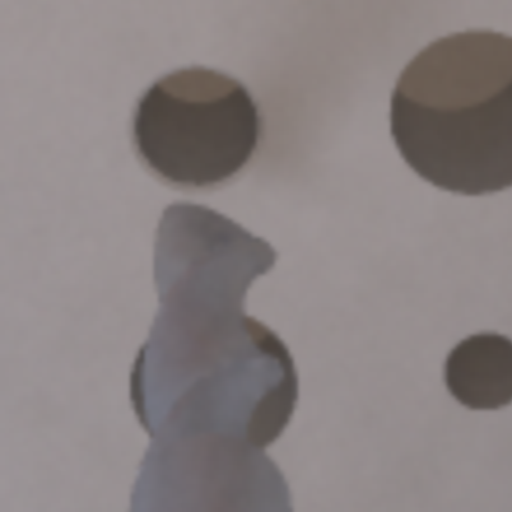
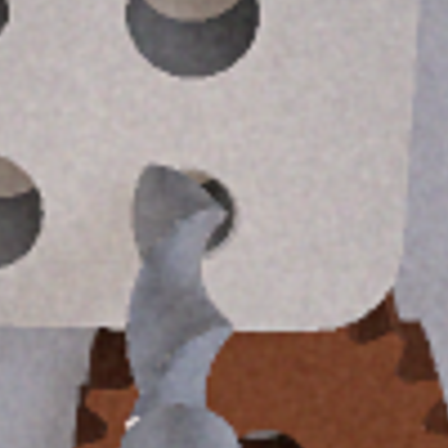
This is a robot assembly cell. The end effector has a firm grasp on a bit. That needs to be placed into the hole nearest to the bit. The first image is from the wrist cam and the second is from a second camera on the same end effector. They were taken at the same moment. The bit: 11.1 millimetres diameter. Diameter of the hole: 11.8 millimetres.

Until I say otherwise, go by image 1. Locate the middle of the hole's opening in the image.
(196, 129)

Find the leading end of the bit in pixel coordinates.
(215, 239)

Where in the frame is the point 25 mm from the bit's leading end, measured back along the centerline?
(213, 337)

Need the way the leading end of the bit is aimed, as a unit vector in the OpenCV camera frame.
[0.01, -0.18, 0.98]

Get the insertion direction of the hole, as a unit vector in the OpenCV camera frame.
[0.00, -0.23, 0.97]

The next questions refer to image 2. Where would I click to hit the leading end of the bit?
(179, 193)

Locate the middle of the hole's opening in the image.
(188, 216)

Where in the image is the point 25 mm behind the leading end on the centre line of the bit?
(179, 290)

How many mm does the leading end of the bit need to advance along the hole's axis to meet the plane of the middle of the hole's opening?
10.4 mm

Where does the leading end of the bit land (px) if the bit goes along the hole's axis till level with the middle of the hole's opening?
(179, 163)

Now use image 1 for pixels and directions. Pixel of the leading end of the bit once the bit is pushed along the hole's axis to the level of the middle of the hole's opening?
(215, 199)

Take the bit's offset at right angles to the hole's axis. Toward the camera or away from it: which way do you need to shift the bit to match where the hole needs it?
Toward

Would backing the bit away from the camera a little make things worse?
Yes

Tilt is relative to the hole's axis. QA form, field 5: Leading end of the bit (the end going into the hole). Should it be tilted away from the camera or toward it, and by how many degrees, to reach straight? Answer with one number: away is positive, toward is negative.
-3°

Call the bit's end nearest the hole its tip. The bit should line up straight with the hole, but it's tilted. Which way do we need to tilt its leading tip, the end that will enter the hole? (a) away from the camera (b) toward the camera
b

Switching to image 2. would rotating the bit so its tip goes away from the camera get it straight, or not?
yes

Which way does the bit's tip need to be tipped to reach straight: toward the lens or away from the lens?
Away from the lens, by 3°.
